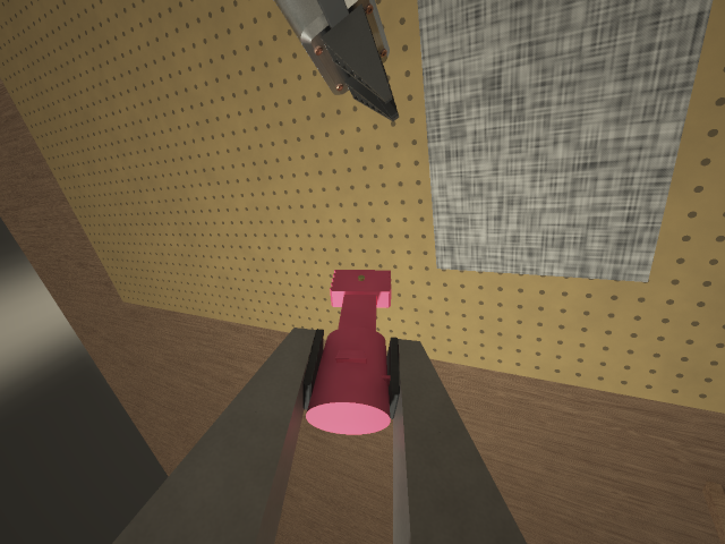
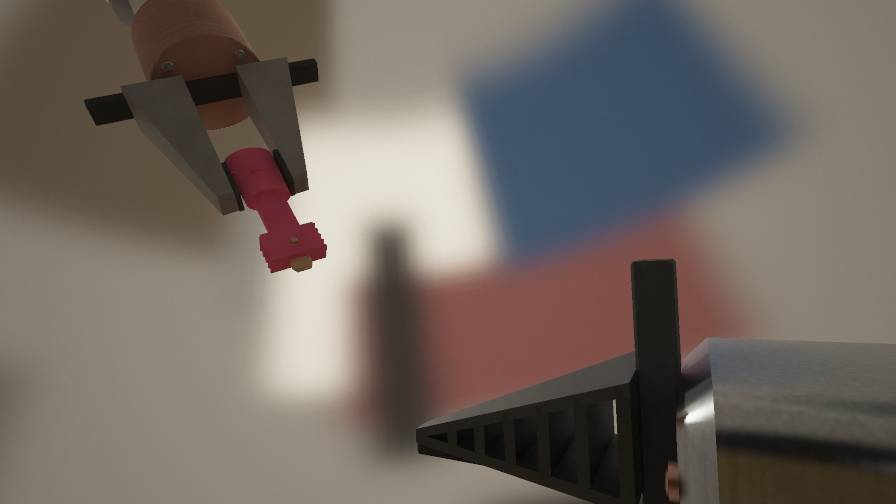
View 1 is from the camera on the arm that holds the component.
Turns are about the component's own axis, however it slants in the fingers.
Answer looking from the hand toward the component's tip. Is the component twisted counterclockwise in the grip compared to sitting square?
Yes
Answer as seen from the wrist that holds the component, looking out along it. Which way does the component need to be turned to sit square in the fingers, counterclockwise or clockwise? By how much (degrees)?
Clockwise, 6.6°
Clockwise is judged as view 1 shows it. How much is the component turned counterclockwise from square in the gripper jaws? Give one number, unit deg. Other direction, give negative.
6.6
